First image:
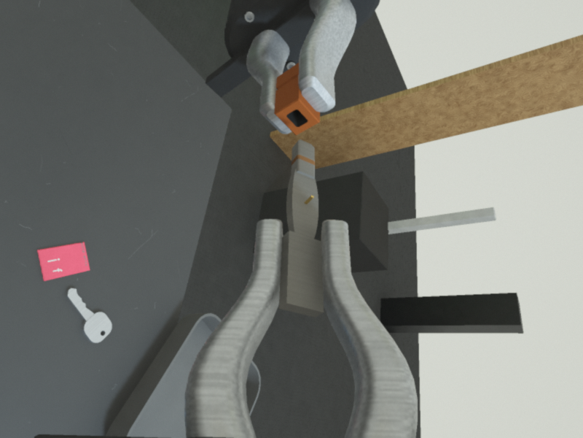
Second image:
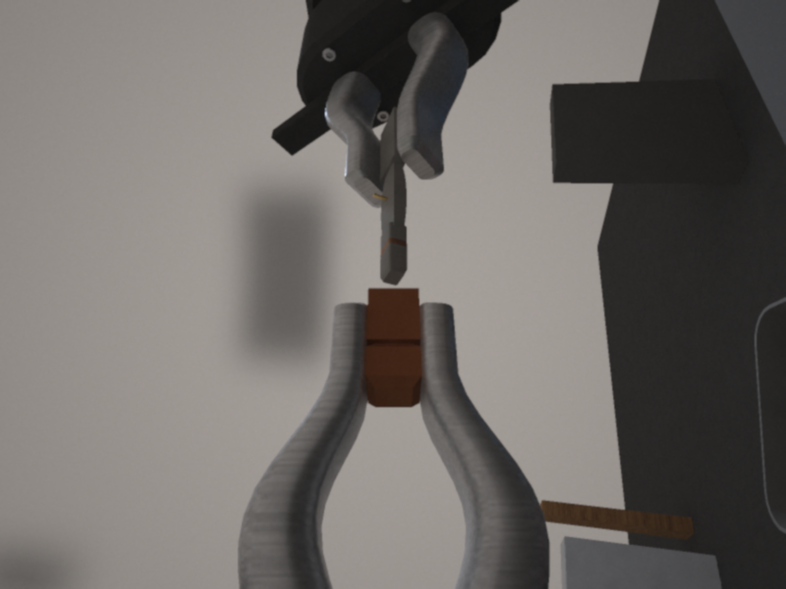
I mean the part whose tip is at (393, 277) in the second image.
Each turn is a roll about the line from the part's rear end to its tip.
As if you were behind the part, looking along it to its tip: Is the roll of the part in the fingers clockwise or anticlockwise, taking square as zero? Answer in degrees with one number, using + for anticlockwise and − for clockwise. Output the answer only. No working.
-31

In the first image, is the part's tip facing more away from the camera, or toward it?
Away

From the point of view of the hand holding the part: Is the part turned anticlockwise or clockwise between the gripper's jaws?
Clockwise
